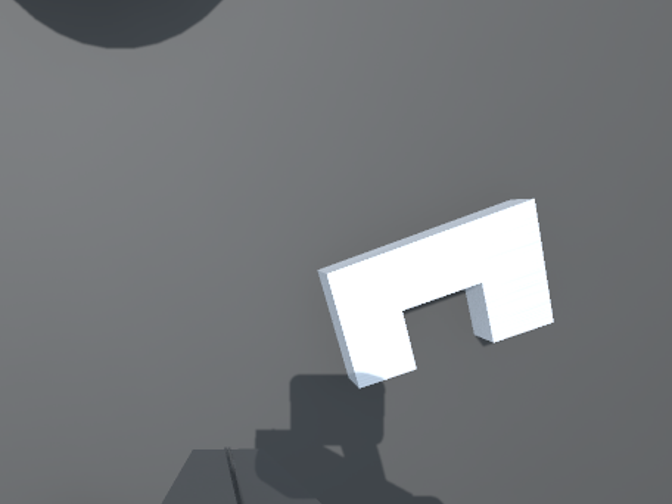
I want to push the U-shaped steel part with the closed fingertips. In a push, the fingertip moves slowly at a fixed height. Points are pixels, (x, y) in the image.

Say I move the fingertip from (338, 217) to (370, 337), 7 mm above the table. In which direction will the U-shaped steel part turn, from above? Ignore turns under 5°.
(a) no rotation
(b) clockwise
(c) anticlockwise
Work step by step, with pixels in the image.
In the image, it goes mostly down.
The center of mass is at (432, 288).
The push's line passes left of the center of mass.
Pushing down, left of the center of mass, turns it counterclockwise.
Answer: c
